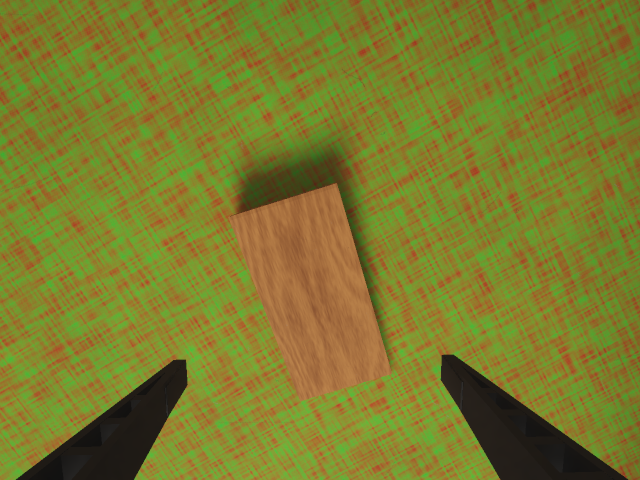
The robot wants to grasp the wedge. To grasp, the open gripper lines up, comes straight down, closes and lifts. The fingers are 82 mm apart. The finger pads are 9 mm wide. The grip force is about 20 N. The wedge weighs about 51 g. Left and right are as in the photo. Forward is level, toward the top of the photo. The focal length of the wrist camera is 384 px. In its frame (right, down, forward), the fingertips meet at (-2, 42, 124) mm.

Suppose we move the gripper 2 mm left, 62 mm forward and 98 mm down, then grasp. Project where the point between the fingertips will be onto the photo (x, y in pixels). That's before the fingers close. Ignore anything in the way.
(309, 177)

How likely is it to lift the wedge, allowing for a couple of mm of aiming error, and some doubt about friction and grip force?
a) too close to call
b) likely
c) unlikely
c
